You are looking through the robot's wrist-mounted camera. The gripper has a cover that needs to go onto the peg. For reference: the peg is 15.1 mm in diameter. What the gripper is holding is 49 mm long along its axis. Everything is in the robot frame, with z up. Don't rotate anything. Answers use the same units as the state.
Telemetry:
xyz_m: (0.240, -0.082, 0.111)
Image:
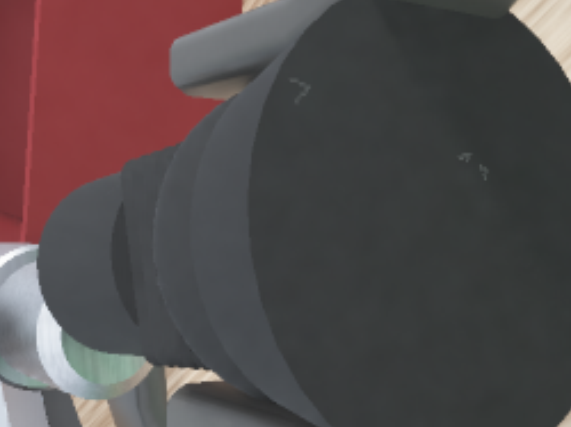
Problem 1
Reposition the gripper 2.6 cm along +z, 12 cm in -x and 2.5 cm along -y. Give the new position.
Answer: (0.120, -0.107, 0.137)
